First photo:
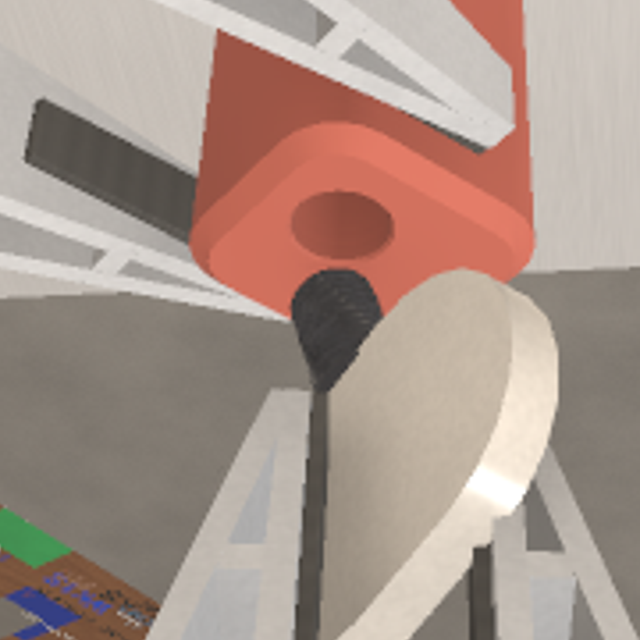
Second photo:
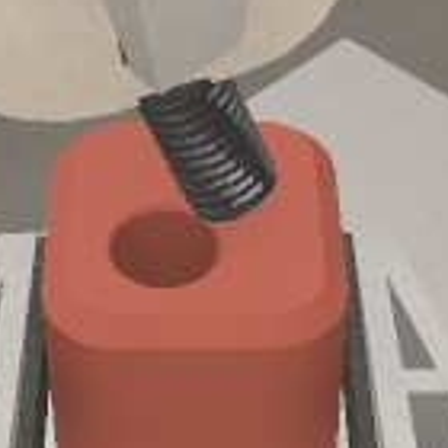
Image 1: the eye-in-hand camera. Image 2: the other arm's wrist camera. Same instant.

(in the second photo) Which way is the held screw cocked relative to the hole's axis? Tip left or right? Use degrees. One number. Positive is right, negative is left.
21
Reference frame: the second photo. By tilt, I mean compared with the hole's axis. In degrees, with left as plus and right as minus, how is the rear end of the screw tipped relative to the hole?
+21°
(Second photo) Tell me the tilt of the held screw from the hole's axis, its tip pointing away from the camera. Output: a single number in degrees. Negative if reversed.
0
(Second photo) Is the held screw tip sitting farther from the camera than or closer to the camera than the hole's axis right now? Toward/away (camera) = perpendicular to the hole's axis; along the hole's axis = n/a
Farther
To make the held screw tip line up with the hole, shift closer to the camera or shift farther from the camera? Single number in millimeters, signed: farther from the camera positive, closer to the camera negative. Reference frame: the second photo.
-3.6
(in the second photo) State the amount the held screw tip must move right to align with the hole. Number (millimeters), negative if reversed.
-5.7
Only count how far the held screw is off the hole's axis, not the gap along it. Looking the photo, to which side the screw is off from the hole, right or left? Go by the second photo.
Right
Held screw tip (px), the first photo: (332, 303)
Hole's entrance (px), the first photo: (340, 228)
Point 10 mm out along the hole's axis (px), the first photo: (336, 314)
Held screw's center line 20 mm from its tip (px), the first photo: (377, 434)
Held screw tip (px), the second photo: (234, 189)
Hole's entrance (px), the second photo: (165, 245)
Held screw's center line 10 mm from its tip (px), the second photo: (189, 102)
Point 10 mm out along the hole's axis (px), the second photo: (162, 154)
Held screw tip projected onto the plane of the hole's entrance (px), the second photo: (233, 214)
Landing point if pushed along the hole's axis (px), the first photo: (334, 278)
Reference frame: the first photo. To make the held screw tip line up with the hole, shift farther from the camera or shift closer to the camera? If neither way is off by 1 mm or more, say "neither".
Closer
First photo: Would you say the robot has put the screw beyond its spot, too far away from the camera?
Yes
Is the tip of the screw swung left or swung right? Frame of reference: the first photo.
It's swung left.
